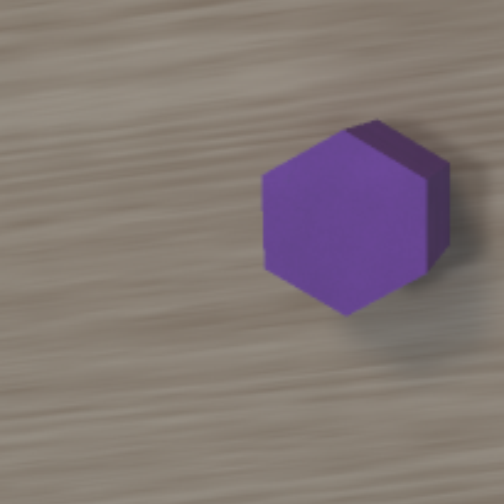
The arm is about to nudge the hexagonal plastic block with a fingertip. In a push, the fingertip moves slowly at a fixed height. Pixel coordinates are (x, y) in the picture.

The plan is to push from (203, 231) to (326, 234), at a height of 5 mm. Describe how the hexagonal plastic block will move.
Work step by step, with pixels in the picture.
In the picture, it goes mostly right.
The center of mass is at (362, 212). Projected to the push's height, it's at (373, 205).
The push's line passes below the center of mass.
Pushing right, below the center of mass, turns it counterclockwise.
Answer: It slides, and turns counterclockwise by about 25° (seen from above).
